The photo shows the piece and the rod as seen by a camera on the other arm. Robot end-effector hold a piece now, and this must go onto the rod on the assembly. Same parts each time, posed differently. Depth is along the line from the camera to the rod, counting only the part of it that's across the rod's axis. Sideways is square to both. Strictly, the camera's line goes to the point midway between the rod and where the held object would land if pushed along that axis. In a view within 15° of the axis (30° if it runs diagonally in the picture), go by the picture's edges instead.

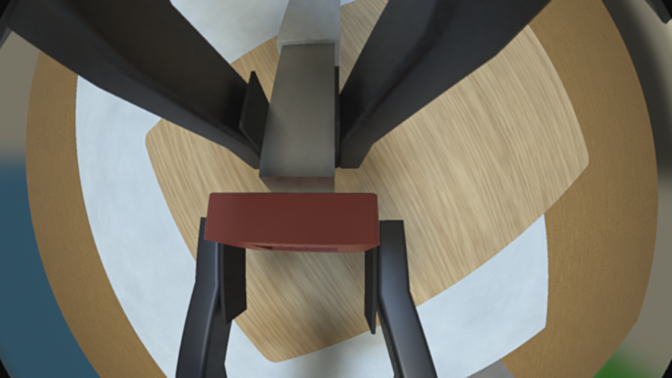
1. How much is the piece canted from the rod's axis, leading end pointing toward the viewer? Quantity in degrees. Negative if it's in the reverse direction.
0
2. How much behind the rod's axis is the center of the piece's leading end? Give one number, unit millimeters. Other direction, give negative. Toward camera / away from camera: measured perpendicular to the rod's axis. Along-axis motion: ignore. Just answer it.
0.0
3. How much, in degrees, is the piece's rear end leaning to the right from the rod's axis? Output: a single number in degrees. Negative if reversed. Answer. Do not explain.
0
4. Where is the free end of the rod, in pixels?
(300, 188)
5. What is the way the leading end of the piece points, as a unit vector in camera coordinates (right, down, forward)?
[0.00, -0.95, 0.31]

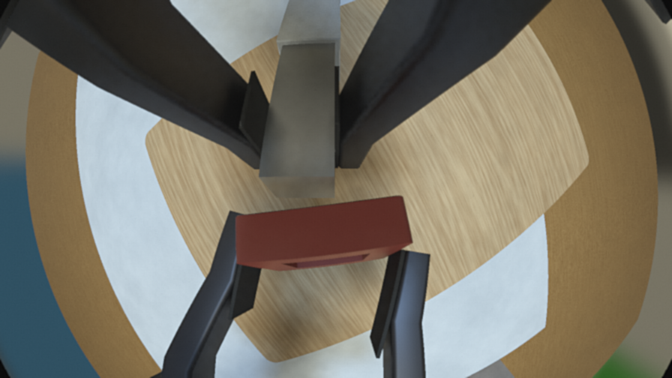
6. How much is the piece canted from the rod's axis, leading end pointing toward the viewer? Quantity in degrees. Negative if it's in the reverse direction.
-5
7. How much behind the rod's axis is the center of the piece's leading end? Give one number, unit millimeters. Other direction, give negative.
1.4
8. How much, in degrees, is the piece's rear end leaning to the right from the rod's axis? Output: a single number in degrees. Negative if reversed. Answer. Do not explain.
7
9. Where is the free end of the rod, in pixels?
(300, 188)
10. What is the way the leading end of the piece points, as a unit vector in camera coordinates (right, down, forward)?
[-0.13, -0.92, 0.37]

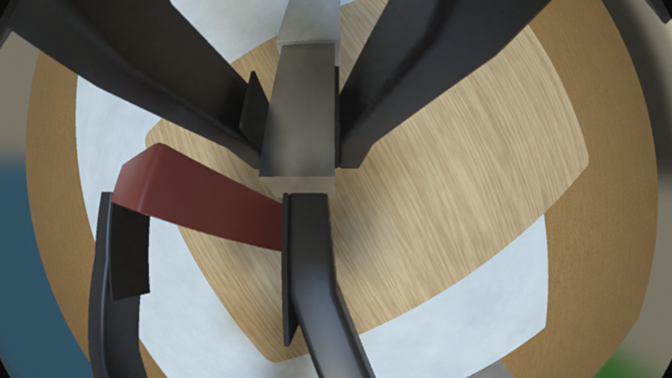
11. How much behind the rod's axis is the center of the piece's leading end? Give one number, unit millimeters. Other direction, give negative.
-6.6
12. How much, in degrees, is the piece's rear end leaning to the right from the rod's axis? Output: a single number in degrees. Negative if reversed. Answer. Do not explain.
-9
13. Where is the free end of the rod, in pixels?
(300, 188)
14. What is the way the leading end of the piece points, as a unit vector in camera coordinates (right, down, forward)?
[0.16, -0.94, 0.31]

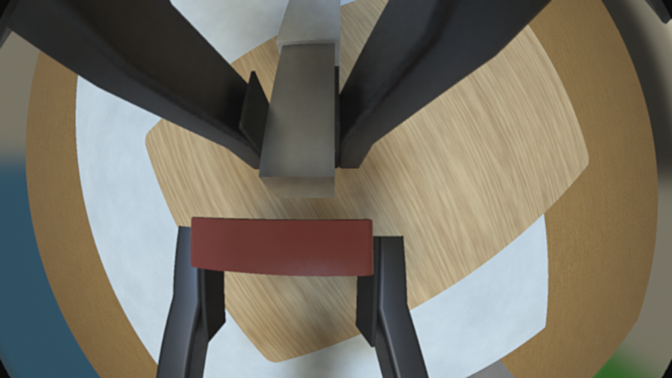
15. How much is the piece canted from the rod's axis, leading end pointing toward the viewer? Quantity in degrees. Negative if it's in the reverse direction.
7
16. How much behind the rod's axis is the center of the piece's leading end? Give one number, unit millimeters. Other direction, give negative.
-3.4
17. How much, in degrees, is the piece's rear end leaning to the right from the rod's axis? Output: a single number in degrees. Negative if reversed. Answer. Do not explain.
2
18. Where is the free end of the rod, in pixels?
(300, 188)
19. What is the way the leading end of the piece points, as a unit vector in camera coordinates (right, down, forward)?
[-0.01, -0.98, 0.19]

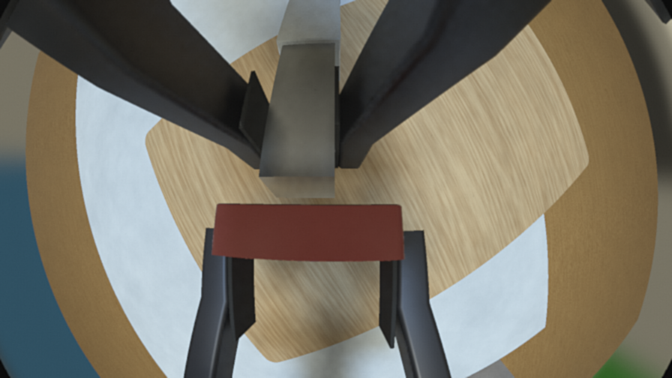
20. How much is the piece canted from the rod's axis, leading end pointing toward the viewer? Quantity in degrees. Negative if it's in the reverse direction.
0
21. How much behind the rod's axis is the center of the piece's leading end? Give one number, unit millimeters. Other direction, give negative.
-4.0
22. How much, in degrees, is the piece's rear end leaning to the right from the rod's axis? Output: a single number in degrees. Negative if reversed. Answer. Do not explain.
0
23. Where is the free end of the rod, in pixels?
(300, 188)
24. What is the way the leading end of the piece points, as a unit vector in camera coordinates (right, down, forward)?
[0.00, -0.95, 0.31]

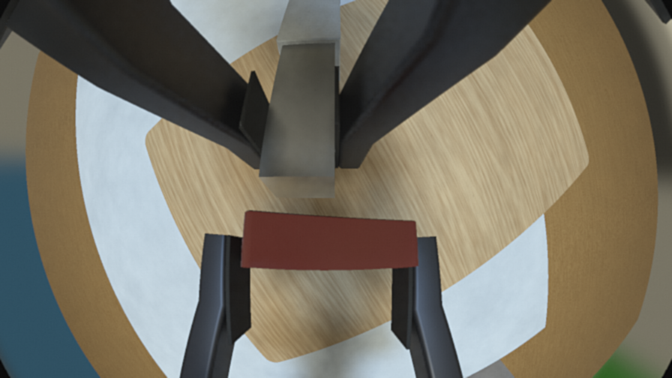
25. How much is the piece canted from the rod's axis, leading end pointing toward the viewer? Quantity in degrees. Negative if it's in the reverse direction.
0
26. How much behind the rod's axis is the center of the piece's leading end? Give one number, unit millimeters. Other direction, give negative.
-1.4
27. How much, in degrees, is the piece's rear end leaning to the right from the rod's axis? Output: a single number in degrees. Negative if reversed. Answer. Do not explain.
0
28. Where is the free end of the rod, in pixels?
(300, 188)
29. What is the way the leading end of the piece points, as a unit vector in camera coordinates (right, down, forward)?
[0.00, -0.95, 0.31]
